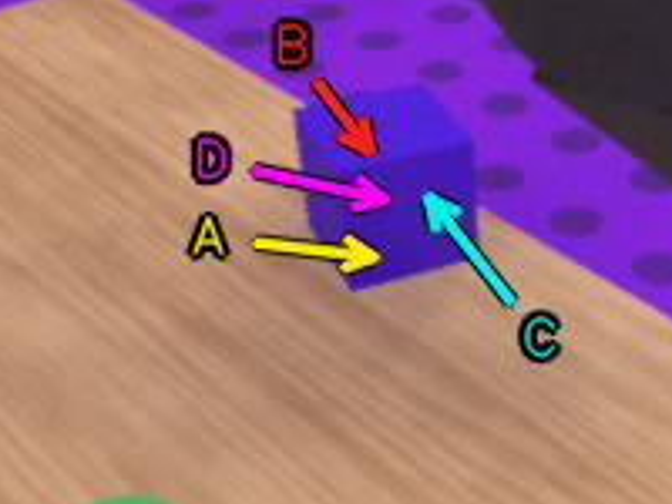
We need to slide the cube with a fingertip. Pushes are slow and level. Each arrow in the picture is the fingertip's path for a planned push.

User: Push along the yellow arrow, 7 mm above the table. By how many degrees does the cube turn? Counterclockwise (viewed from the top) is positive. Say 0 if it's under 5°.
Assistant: 26
